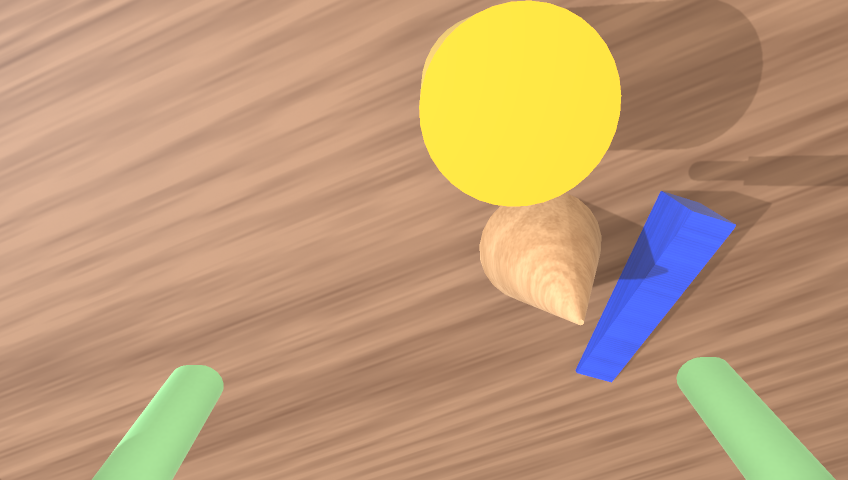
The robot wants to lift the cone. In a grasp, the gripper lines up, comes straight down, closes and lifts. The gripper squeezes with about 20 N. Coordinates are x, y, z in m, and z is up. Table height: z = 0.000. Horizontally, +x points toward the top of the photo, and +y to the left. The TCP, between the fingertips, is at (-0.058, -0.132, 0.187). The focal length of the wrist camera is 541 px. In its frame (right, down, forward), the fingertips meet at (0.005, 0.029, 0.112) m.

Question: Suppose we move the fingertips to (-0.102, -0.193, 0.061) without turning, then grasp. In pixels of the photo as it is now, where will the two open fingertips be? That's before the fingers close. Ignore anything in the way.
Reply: (466, 298) and (673, 295)

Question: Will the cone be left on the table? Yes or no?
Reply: No

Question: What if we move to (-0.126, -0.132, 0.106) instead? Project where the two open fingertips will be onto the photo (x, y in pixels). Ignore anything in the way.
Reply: (318, 405) and (557, 402)

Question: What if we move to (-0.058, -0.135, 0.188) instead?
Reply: (233, 386) and (691, 379)

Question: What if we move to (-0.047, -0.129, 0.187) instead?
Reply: (201, 334) and (670, 327)

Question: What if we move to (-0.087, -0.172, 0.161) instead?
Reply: (417, 415) and (763, 410)

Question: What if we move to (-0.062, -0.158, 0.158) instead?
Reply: (362, 329) and (724, 323)

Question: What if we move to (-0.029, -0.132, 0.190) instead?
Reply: (197, 257) and (710, 248)

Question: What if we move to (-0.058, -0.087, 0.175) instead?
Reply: (42, 351) and (453, 345)
